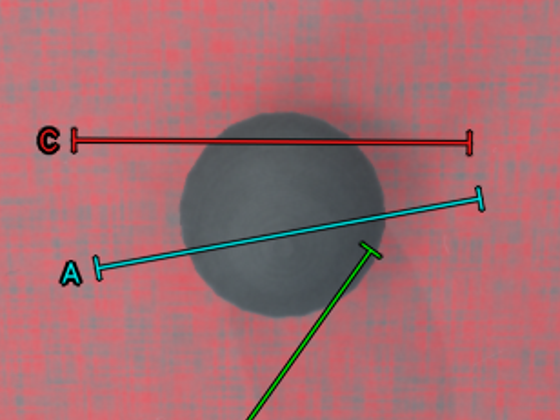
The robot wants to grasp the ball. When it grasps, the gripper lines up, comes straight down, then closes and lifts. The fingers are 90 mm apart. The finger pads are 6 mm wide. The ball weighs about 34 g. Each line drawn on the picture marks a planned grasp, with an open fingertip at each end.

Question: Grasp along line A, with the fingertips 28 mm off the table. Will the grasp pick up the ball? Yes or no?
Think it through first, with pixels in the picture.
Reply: Open fingertips: (97, 268) and (479, 198)
Way in: clear.
The fingers overlap it by 20 mm from their tips.
Width at the pads: 46 mm
Once gripped, the pads press on it about 15° from head-on.
Weight: about 34 g
Center of mass: (282, 214), 4 mm horizontally from the middle of where it's gripped
The pads can hold that.
Answer: Yes
